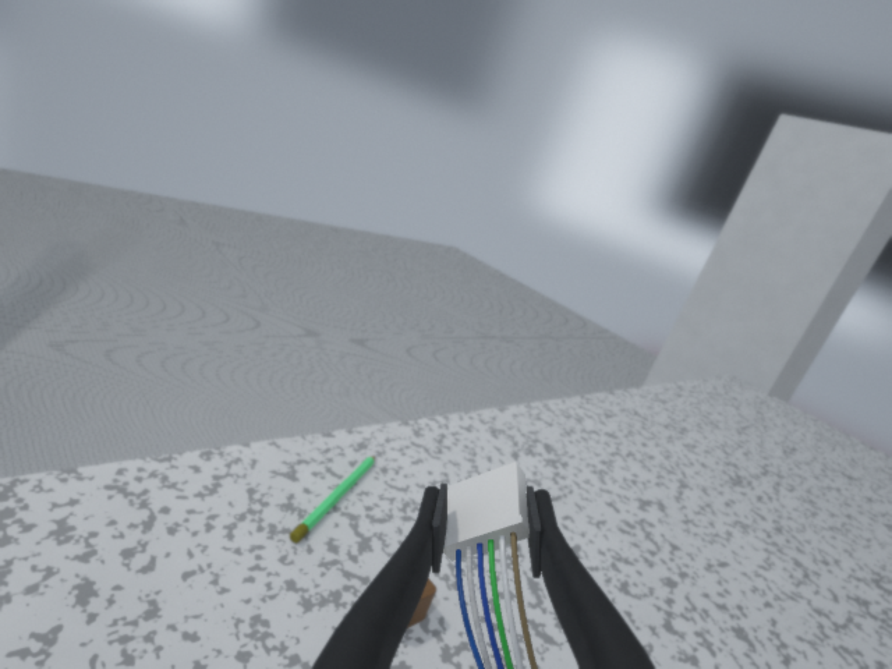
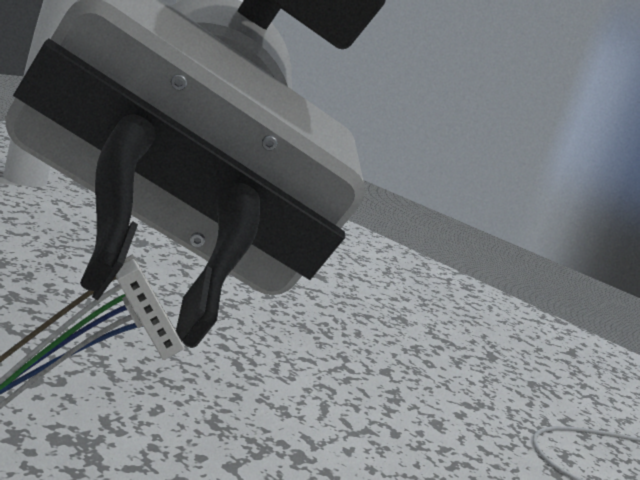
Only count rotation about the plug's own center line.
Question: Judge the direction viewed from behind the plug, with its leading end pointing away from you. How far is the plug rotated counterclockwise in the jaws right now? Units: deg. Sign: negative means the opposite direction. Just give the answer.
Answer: 30
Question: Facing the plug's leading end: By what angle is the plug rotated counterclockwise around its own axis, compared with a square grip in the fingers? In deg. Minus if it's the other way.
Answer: -30
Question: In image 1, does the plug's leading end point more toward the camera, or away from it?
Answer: Away
